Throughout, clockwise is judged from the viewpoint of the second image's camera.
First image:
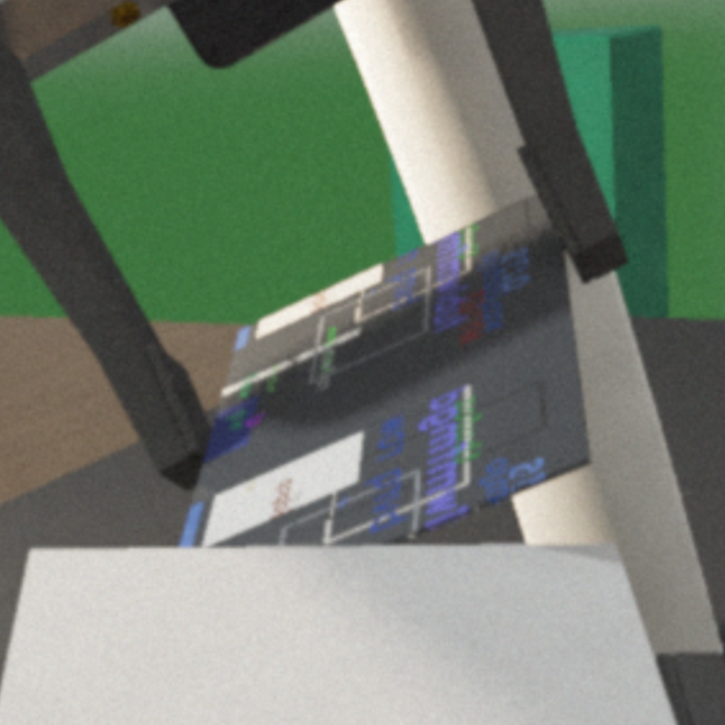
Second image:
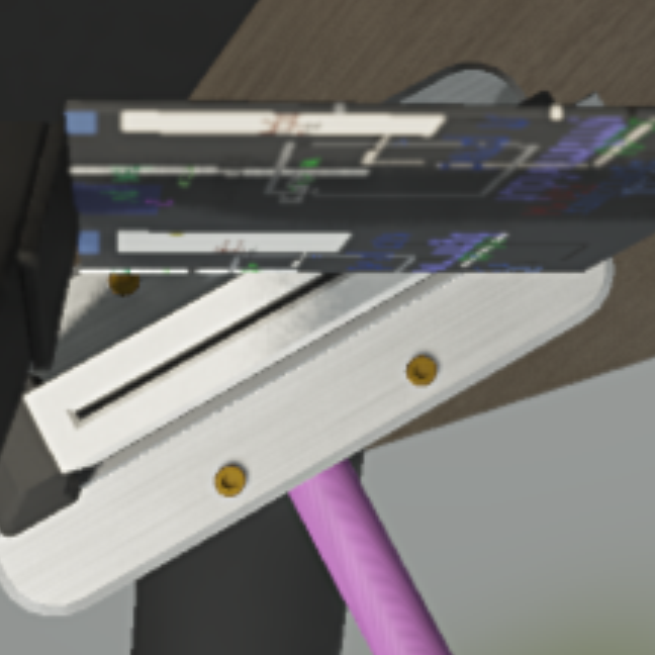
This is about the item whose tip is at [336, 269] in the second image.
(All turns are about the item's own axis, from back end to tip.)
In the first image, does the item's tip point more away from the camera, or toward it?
toward

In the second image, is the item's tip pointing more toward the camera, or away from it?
away
